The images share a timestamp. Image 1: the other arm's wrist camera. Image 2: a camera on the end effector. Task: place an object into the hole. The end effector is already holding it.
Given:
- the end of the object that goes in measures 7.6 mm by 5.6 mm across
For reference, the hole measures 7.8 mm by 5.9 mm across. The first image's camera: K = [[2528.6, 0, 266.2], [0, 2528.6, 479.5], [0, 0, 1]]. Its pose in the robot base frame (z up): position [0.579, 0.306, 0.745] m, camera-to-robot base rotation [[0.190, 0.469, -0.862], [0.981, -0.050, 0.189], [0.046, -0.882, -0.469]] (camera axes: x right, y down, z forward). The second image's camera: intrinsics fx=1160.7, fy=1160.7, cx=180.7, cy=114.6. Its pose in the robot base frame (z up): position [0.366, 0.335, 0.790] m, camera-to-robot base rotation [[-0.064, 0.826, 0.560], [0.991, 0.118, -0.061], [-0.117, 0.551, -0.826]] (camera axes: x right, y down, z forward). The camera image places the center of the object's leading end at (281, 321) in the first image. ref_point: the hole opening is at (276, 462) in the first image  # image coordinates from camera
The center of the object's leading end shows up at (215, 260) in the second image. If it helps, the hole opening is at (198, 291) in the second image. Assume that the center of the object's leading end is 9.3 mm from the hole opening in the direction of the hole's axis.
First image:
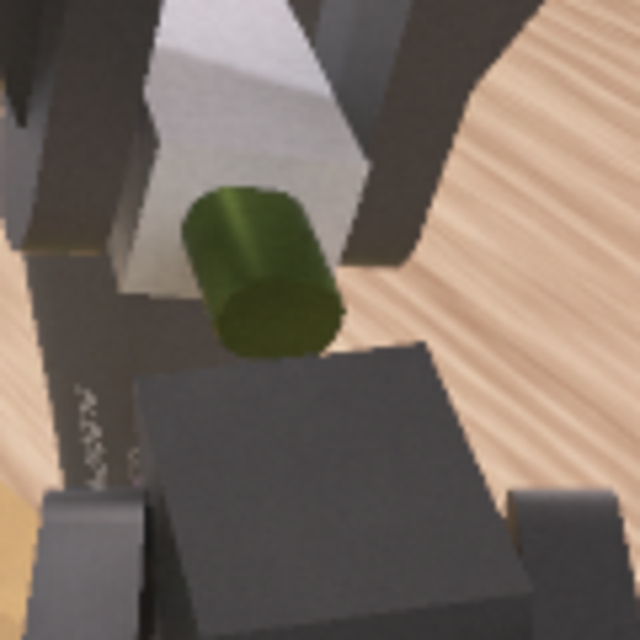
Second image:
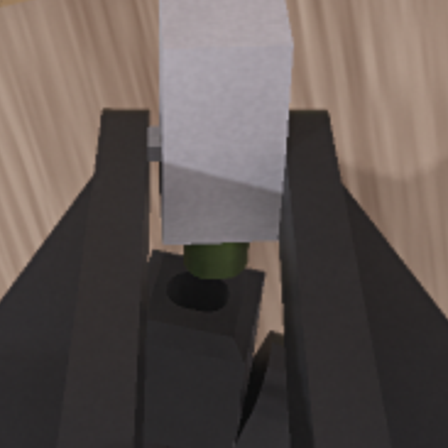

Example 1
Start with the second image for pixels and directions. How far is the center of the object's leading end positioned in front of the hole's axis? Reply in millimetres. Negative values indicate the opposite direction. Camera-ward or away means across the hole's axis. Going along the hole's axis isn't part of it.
+2.9
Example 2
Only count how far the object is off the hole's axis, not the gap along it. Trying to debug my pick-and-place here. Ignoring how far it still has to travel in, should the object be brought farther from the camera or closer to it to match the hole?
Farther
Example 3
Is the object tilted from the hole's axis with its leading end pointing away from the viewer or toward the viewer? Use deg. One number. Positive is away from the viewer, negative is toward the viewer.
+3
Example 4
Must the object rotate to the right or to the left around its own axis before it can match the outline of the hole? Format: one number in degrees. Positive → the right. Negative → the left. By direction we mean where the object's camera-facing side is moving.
-16
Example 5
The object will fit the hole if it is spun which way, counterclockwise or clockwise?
clockwise
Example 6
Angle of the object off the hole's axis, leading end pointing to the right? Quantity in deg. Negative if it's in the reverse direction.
+2
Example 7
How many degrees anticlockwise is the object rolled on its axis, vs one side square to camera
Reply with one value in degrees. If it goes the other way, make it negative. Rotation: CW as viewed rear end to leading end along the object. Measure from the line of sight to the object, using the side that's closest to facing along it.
+6
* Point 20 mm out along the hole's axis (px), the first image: (213, 267)
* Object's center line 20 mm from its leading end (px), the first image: (207, 134)
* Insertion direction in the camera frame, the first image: [0.18, 0.58, -0.79]
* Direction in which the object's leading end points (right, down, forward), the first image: [0.22, 0.62, -0.75]
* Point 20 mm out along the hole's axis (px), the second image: (208, 175)
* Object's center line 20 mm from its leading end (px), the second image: (219, 139)
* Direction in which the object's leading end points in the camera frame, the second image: [0.00, 0.72, 0.70]
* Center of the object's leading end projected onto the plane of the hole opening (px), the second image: (210, 311)
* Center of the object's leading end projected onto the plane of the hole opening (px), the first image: (314, 415)
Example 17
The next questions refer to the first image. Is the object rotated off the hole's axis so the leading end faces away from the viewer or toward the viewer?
Away
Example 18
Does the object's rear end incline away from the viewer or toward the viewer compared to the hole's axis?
Toward
